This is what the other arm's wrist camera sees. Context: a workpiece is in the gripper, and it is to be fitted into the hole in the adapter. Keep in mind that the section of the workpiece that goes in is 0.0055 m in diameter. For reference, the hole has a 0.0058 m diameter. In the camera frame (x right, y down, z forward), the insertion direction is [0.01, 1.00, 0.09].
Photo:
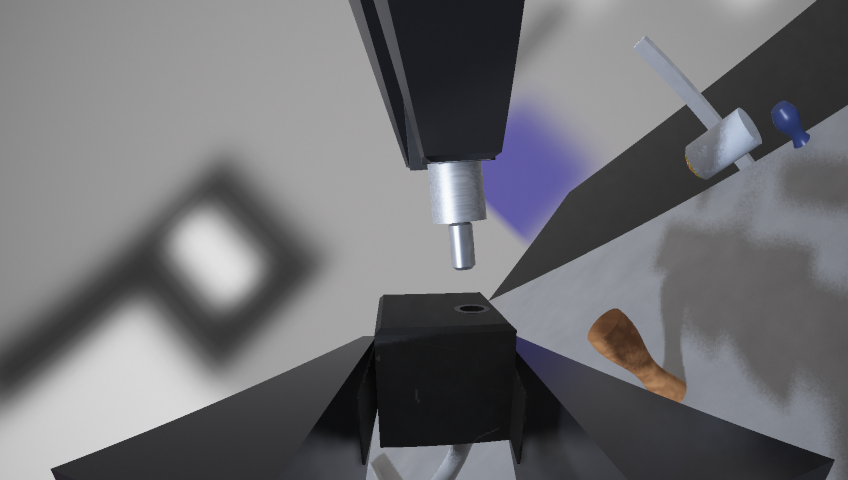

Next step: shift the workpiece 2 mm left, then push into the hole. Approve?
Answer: Not yet. That move goes the wrong way. Tilt the workpiece's tail end 5° right, pivoting on its tip. Shift the workpiece 2 mm right. Then guide it straight in.
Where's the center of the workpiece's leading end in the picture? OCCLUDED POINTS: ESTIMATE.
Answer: (464, 268)
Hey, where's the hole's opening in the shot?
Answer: (471, 308)
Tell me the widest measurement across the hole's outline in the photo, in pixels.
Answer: 24 px
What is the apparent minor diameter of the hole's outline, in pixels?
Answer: 6 px
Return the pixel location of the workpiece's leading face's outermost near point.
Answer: (463, 270)
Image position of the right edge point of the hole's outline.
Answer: (483, 308)
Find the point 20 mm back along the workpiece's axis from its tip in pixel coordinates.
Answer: (456, 181)
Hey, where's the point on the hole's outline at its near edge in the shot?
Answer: (471, 311)
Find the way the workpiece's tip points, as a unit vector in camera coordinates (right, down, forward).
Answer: [0.09, 0.99, 0.09]
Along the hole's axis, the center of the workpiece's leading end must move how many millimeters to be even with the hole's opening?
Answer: 10 mm
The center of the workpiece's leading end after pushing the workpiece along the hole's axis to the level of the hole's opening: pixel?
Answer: (463, 309)
